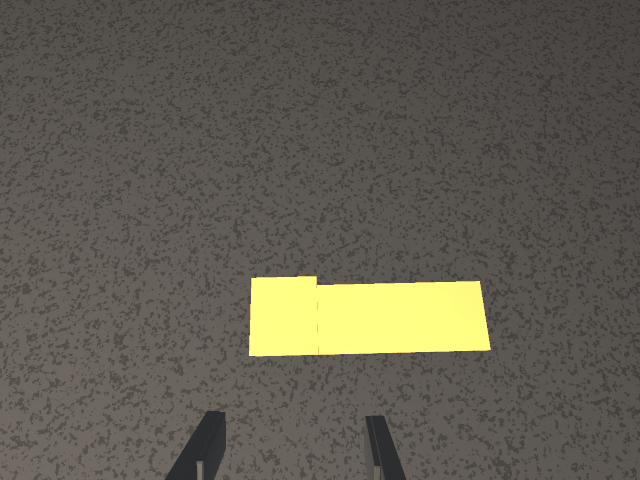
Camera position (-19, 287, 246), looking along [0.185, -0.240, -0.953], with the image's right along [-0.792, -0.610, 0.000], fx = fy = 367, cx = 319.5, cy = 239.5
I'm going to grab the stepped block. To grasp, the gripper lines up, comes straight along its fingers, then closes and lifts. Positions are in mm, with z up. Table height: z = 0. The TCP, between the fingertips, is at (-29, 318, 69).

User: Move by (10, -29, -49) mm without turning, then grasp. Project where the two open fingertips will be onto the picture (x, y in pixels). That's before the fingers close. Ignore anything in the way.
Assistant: (267, 358) and (369, 361)

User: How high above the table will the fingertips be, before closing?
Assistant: 19 mm

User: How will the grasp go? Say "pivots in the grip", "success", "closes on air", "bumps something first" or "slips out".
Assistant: bumps something first

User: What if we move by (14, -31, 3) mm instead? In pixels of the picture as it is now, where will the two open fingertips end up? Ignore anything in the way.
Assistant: (248, 350) and (380, 353)

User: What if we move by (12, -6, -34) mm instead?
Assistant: (232, 392) and (344, 395)

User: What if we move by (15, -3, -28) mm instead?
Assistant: (221, 394) and (337, 397)

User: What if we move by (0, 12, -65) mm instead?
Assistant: (239, 426) and (340, 429)

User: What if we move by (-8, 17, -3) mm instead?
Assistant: (216, 475) and (356, 479)

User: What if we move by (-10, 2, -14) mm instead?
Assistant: (247, 442) and (376, 446)

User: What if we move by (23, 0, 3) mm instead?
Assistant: (185, 396) and (322, 400)
